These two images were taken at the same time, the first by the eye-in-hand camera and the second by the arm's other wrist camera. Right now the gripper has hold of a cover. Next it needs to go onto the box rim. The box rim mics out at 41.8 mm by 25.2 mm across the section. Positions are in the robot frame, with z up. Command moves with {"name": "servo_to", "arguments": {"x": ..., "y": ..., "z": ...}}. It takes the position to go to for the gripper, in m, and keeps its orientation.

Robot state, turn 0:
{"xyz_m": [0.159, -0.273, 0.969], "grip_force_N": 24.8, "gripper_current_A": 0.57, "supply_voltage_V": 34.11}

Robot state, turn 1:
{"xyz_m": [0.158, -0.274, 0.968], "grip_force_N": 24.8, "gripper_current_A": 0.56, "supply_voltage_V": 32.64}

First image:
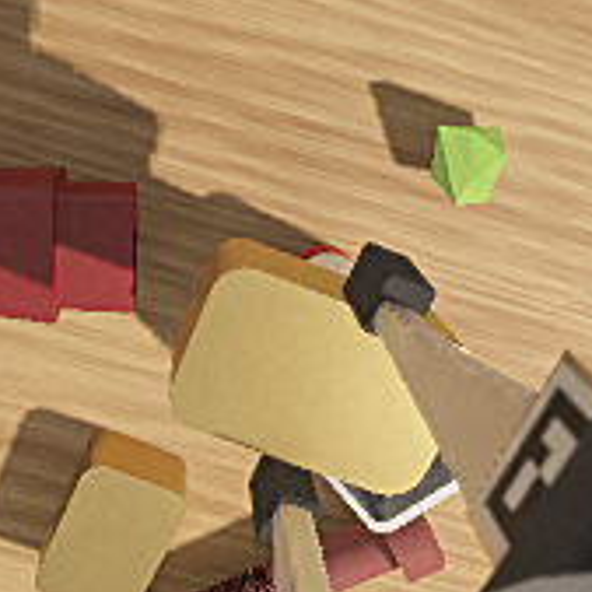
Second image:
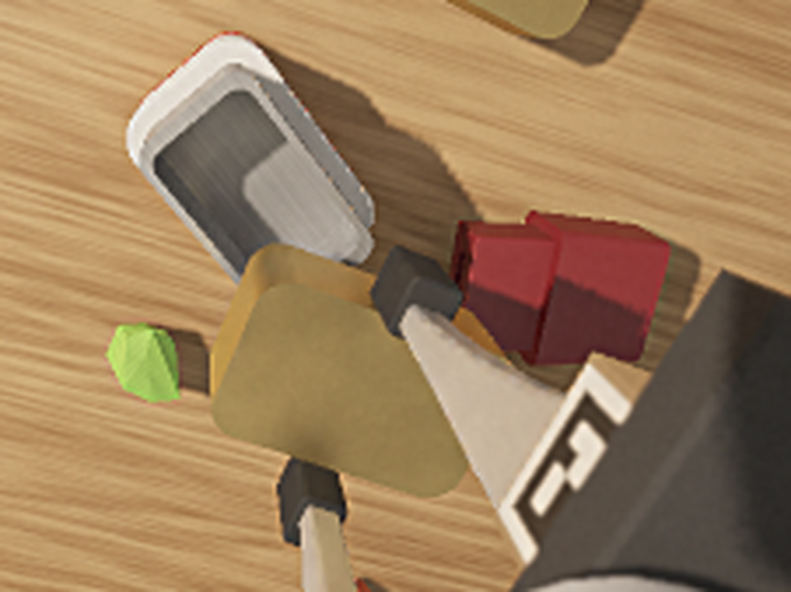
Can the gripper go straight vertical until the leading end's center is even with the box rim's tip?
{"name": "servo_to", "arguments": {"x": 0.158, "y": -0.274, "z": 0.961}}
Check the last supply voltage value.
32.64 V
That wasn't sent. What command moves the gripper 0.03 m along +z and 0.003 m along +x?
{"name": "servo_to", "arguments": {"x": 0.161, "y": -0.274, "z": 0.998}}
